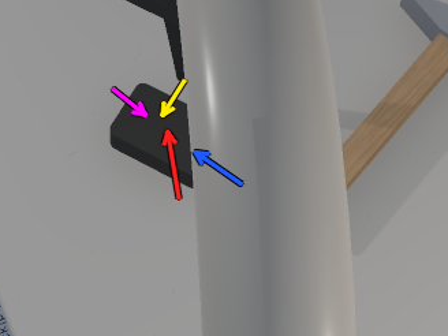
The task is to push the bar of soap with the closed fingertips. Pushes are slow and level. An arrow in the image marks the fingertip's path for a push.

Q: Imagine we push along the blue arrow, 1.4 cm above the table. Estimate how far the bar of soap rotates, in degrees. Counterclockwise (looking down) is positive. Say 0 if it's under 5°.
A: 0

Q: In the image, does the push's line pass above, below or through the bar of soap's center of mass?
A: Through it

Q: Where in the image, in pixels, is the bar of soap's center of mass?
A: [168, 135]

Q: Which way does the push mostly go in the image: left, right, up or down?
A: left
